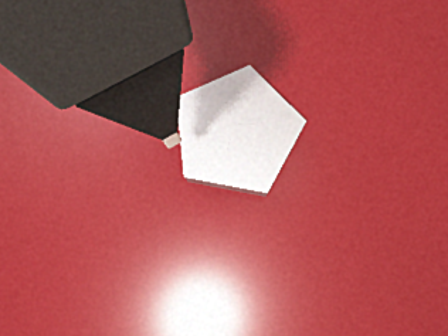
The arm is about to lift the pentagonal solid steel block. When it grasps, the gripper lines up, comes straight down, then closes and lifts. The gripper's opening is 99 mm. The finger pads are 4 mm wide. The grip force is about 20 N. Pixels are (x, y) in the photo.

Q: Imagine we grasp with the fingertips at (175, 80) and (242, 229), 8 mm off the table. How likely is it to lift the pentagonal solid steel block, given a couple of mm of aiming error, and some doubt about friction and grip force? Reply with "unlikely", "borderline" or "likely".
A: borderline
